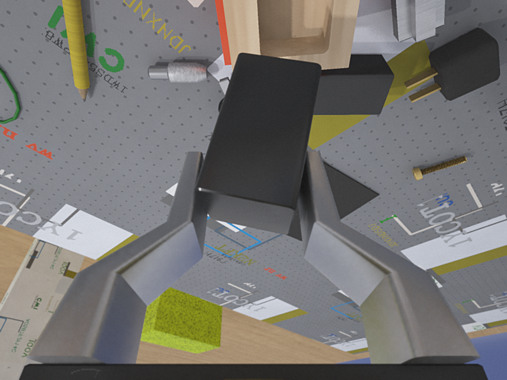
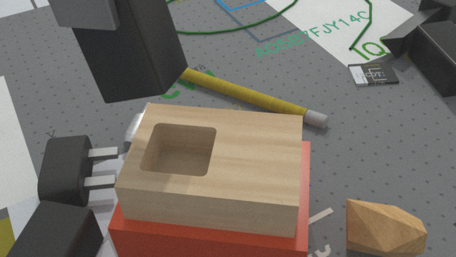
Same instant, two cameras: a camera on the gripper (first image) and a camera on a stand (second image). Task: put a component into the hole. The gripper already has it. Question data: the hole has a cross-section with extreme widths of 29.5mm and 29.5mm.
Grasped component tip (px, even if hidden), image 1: [277, 86]
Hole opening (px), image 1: [295, 19]
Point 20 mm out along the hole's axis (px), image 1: [300, 41]
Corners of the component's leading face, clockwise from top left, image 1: [238, 51], [321, 63], [309, 115], [244, 104]
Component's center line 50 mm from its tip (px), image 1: [247, 211]
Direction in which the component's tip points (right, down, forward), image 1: [0.22, -0.90, 0.37]
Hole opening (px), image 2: [179, 148]
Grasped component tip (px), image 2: [148, 84]
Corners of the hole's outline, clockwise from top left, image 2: [155, 122], [217, 127], [206, 177], [137, 170]
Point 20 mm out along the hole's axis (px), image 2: [174, 115]
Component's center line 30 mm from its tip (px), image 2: [120, 14]
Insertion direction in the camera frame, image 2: [0.02, 0.71, 0.71]
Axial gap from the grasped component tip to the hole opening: 27.8 mm
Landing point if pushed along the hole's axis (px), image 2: [157, 131]
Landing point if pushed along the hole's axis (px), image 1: [273, 52]

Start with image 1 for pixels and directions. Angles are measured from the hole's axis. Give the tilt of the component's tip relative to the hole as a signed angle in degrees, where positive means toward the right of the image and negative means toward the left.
+17.6°

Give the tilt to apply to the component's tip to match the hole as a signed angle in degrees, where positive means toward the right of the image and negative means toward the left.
-17.6°

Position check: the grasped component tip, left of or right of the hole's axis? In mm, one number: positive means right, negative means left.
-11.0

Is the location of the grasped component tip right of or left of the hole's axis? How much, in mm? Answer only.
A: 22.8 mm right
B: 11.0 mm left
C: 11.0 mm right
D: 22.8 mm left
B

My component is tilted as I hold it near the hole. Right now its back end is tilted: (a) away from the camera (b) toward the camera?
a

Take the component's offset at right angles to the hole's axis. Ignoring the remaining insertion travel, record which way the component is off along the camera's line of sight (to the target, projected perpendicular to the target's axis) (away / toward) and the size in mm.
Away, 10.8 mm

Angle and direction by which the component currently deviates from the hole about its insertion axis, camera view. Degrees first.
4.3° clockwise

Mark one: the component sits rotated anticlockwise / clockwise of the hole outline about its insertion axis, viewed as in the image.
clockwise
